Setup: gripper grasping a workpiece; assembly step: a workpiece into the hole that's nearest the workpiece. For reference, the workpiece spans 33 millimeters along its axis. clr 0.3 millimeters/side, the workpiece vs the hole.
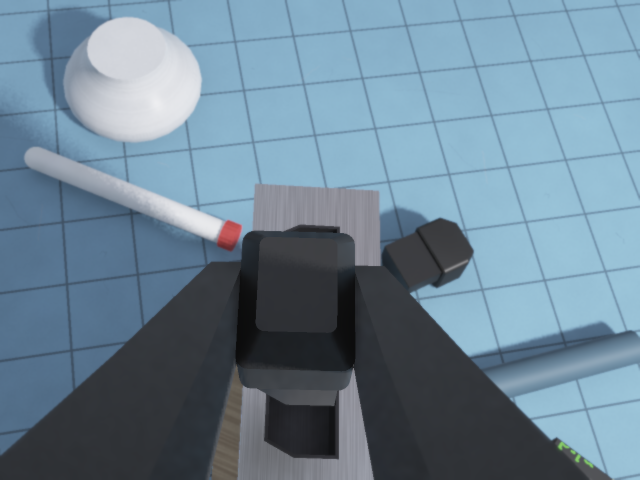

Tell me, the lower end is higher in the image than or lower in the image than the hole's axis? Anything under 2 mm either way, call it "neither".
neither
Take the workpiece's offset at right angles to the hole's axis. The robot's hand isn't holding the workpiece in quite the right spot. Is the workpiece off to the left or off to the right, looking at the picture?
It's off to the left.
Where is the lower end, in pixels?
(295, 351)
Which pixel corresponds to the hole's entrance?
(302, 407)
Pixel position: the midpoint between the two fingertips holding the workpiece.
(297, 301)
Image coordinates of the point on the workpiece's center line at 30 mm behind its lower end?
(297, 291)
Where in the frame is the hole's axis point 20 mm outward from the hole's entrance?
(309, 384)
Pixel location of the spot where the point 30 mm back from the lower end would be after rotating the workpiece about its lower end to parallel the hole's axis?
(308, 291)
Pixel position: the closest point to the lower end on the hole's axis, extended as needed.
(316, 359)
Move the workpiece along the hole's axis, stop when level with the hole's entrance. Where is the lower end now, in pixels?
(285, 401)
